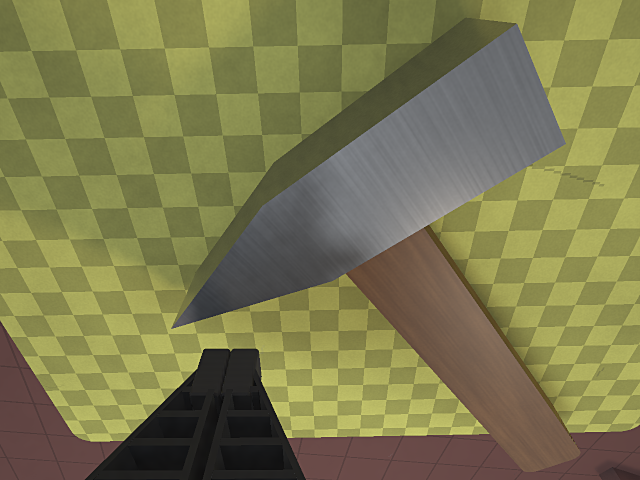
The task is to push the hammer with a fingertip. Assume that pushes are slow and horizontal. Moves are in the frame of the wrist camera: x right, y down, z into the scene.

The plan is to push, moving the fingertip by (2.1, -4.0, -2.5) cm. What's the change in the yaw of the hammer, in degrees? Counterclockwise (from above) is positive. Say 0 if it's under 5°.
-22
